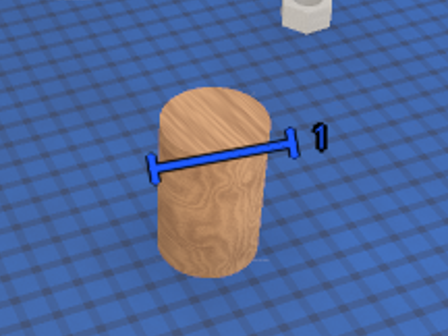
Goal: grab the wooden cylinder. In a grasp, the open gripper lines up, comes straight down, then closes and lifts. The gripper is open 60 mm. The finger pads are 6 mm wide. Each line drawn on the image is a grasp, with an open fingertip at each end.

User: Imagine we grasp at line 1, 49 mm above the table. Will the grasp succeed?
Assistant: Yes.
